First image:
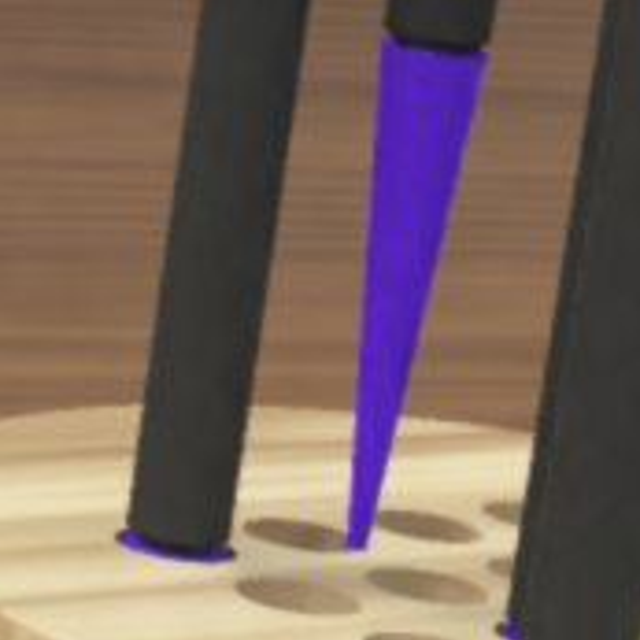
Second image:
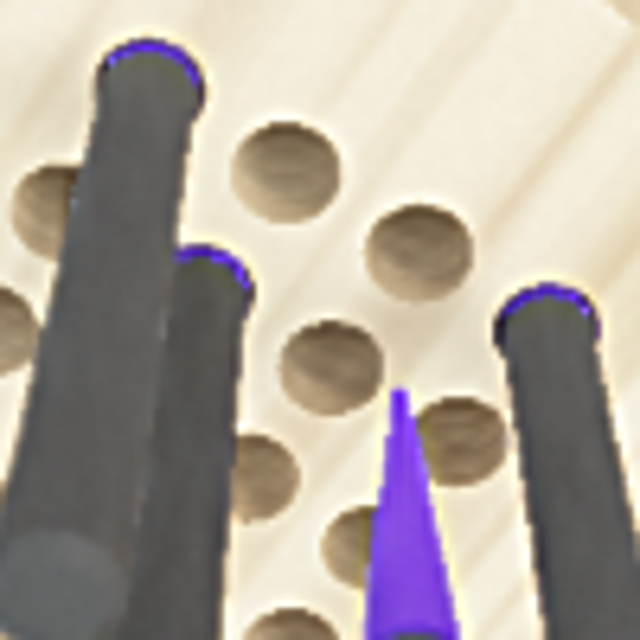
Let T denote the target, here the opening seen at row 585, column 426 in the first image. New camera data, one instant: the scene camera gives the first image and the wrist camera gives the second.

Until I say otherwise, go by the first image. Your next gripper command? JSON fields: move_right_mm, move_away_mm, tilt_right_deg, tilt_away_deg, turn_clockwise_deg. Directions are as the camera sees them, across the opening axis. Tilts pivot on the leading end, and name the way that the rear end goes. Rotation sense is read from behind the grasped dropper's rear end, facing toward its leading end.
{"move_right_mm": 5.0, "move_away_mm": -2.5, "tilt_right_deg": 0, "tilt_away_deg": 0, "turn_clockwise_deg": 0}
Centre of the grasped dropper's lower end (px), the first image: [356, 548]
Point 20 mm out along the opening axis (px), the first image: [471, 302]
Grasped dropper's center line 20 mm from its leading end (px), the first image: [400, 267]
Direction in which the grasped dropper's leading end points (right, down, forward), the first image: [-0.11, 0.98, 0.18]
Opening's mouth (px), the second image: [331, 368]
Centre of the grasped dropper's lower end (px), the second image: [399, 394]
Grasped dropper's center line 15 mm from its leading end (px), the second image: [404, 498]
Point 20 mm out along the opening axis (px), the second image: [330, 507]
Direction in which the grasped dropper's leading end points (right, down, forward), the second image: [0.00, -0.43, 0.90]
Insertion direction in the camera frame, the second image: [0.00, -0.43, 0.90]
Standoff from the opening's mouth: 1.2 mm
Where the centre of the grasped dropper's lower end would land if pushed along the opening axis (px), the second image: [399, 387]
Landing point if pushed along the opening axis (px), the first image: [353, 564]
